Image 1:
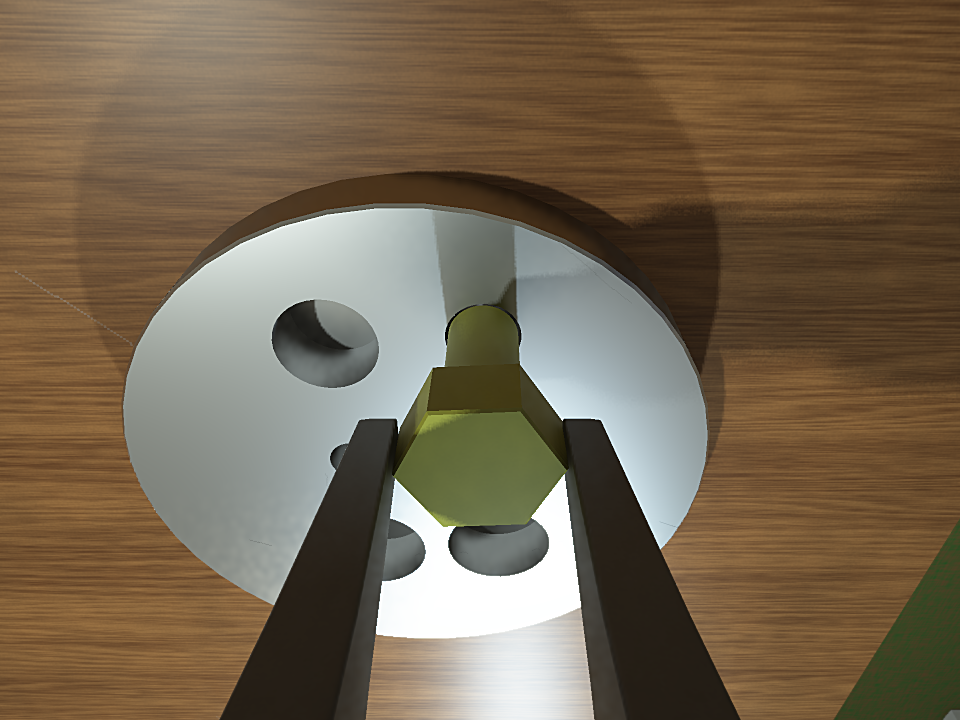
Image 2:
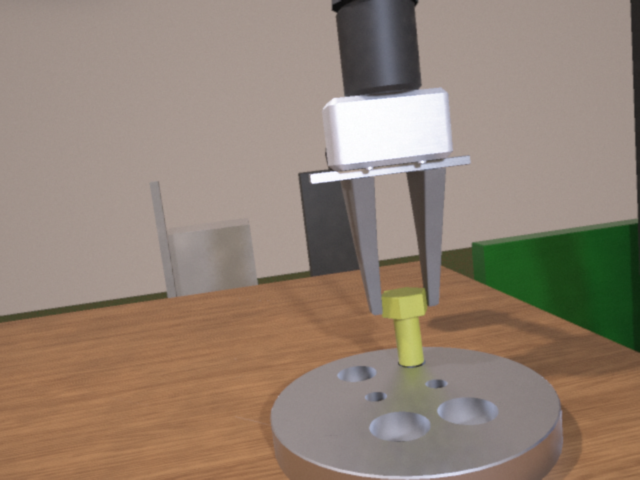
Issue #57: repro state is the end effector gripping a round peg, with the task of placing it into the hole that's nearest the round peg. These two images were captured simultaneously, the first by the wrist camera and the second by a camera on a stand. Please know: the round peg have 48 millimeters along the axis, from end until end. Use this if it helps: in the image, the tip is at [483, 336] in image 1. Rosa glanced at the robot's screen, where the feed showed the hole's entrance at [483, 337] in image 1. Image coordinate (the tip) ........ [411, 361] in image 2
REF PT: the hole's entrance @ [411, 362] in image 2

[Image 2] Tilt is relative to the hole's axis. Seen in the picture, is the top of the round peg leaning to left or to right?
left
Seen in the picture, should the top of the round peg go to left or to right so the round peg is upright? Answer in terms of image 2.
right
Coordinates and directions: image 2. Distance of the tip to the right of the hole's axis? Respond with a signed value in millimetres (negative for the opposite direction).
-0.2
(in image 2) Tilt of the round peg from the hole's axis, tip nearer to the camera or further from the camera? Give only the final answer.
Nearer
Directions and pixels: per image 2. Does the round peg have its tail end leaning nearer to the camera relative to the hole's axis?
No
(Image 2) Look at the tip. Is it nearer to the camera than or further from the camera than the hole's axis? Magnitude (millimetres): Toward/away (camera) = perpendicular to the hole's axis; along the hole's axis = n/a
Further, 0.6 mm
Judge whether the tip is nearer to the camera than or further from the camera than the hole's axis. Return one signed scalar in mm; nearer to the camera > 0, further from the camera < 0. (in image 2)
-0.6
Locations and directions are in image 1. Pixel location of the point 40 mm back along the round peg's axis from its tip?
[480, 444]
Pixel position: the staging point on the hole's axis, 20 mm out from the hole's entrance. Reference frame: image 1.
[483, 387]
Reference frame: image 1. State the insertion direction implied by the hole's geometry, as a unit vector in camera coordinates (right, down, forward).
[0.00, -0.58, 0.82]
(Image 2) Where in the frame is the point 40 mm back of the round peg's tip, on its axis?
[403, 303]
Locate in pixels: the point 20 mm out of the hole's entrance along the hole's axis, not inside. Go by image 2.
[408, 333]
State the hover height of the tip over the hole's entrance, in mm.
0.5 mm
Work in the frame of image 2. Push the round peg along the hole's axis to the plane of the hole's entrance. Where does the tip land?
[411, 362]
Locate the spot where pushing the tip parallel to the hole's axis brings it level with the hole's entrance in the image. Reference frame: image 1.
[483, 335]
